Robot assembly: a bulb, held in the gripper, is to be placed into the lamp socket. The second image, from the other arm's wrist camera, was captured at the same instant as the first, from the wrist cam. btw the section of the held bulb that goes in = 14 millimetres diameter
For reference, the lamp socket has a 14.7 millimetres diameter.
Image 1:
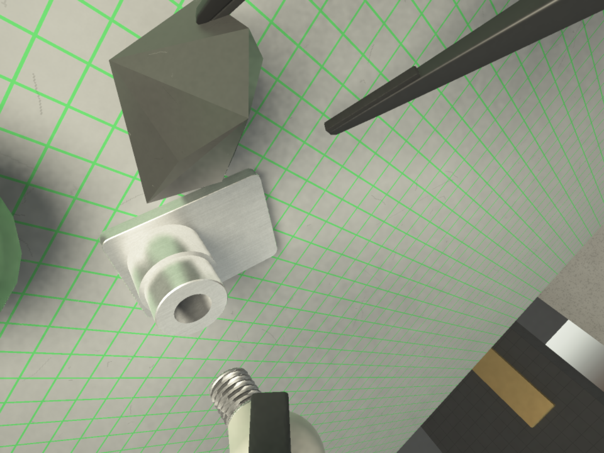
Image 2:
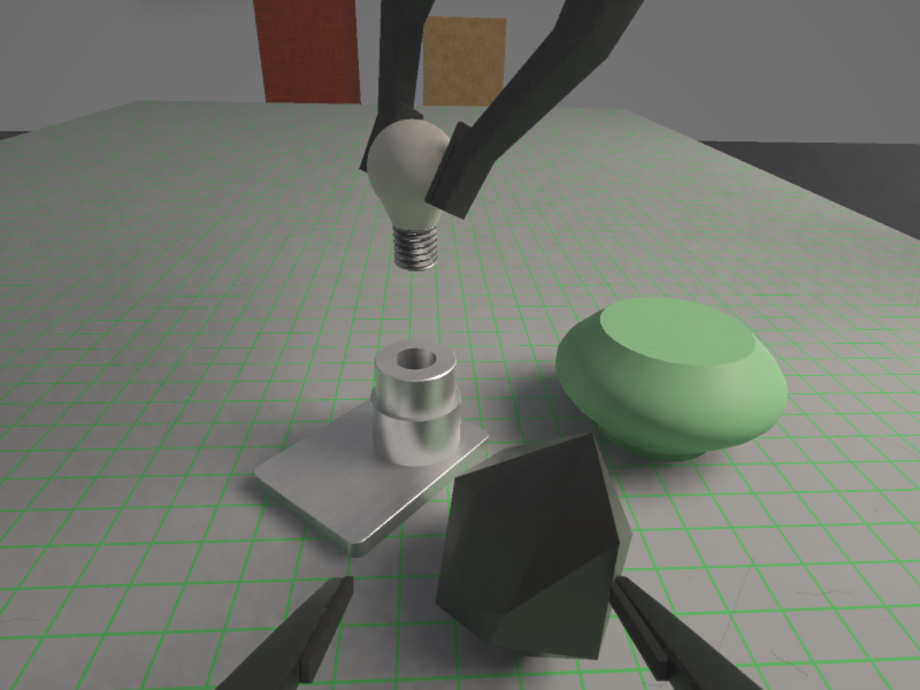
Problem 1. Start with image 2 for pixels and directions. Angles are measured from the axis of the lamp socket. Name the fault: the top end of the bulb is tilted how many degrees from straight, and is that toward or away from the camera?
6 degrees toward the camera
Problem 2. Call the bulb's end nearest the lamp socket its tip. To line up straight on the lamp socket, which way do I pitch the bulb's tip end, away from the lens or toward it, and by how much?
Toward the lens, 6°
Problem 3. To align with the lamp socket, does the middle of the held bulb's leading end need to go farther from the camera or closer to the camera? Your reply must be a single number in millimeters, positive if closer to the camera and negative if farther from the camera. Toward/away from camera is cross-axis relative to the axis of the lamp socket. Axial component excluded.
0.3
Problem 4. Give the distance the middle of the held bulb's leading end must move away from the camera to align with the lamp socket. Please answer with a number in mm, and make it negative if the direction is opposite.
-0.3
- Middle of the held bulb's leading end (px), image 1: [228, 383]
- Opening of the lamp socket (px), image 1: [193, 308]
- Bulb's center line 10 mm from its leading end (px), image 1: [242, 406]
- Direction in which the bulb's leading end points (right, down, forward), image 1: [-0.58, -0.46, 0.67]
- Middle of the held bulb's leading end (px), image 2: [415, 262]
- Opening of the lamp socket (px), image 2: [415, 358]
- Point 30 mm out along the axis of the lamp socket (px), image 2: [414, 278]
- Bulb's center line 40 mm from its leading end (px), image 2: [412, 133]
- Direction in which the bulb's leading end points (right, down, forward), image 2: [-0.02, 0.82, 0.57]
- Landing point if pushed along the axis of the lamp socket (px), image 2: [417, 358]
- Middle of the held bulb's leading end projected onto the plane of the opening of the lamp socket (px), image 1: [191, 309]
